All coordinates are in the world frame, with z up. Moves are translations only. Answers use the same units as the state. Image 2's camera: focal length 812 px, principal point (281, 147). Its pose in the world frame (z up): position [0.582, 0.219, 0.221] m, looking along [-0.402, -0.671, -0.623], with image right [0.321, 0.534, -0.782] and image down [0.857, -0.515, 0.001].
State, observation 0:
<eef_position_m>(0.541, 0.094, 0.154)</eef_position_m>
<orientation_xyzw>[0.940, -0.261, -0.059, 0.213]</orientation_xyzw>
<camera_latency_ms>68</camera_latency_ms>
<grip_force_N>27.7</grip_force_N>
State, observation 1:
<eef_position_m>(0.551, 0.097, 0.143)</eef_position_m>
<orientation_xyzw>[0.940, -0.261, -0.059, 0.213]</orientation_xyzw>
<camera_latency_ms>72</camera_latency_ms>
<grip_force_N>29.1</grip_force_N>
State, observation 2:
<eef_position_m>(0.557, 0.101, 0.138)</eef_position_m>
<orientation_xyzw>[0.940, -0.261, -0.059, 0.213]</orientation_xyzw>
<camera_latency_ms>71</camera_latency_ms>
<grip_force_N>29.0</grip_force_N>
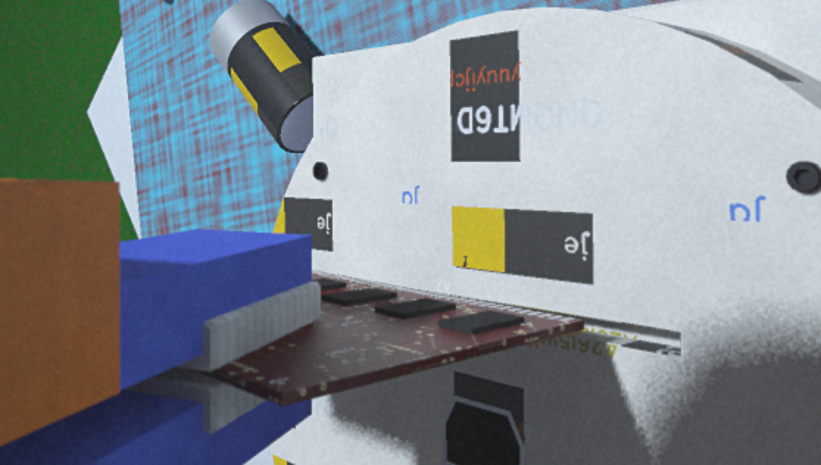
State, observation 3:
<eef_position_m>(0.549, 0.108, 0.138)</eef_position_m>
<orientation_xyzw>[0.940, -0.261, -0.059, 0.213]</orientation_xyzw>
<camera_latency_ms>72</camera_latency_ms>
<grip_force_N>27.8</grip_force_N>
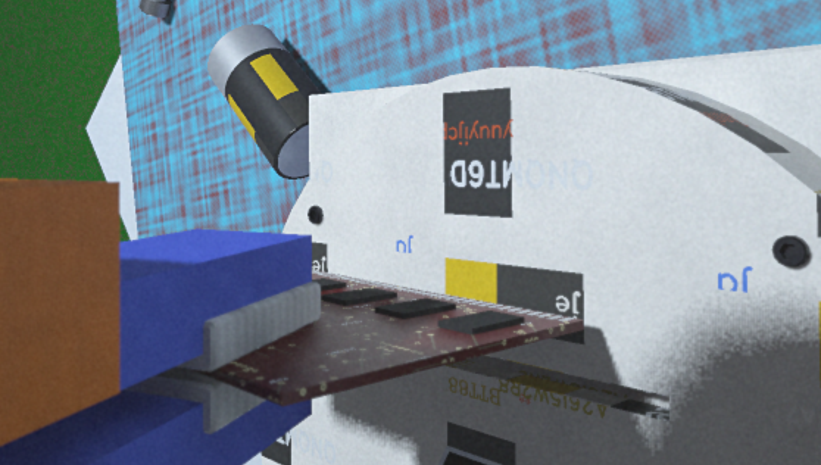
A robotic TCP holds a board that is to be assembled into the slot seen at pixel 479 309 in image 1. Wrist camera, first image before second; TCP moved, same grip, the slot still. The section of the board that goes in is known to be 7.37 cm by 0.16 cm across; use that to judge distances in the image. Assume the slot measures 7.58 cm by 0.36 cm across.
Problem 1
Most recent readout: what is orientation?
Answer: [0.940, -0.261, -0.059, 0.213]
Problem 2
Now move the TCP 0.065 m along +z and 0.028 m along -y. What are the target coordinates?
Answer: (0.549, 0.080, 0.203)
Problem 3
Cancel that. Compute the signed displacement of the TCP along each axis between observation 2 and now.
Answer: (-0.008, 0.007, 0.000)
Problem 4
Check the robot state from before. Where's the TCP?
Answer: (0.549, 0.108, 0.138)
